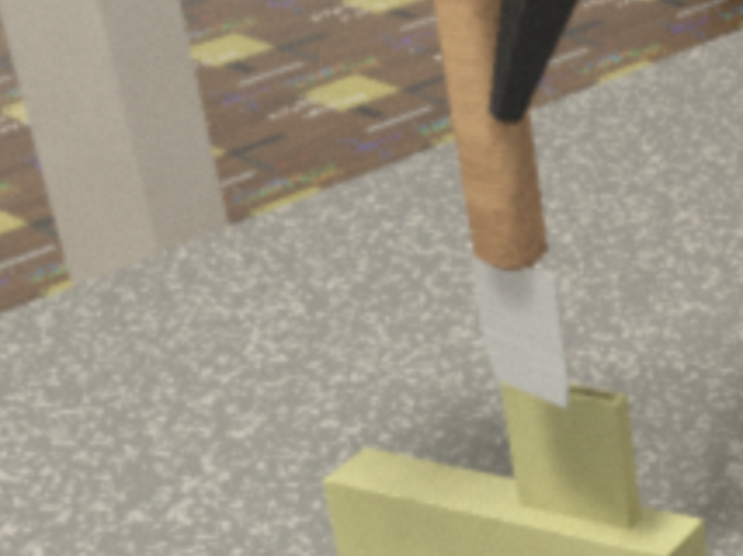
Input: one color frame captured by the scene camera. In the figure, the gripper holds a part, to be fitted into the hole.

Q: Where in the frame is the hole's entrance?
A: [563, 387]
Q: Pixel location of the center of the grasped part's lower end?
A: [531, 393]
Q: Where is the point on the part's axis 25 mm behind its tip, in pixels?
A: [516, 292]
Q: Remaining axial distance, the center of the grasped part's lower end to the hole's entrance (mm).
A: 12.3 mm
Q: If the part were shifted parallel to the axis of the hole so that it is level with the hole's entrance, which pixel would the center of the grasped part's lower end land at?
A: [538, 440]
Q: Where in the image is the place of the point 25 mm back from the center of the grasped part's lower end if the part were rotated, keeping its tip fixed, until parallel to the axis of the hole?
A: [516, 292]
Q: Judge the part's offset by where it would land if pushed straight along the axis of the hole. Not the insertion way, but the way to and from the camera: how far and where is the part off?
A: 25.0 mm too close to the camera
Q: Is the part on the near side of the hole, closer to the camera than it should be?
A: Yes
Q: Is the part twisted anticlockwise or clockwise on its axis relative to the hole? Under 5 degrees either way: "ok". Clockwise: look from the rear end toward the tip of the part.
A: clockwise
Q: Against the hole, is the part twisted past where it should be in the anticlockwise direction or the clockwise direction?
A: clockwise
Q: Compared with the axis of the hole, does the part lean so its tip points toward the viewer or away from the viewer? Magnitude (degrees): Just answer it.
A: 0 degrees
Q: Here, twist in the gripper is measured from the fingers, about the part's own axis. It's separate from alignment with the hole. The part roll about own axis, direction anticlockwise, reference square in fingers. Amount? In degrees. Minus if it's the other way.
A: 22
